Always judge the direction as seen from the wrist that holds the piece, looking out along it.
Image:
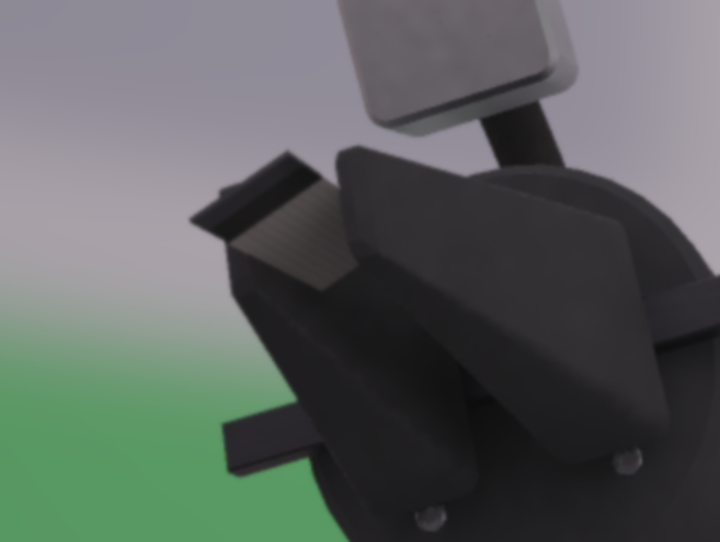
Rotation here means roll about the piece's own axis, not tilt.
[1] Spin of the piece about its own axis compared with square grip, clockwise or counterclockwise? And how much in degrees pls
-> Clockwise, 19°
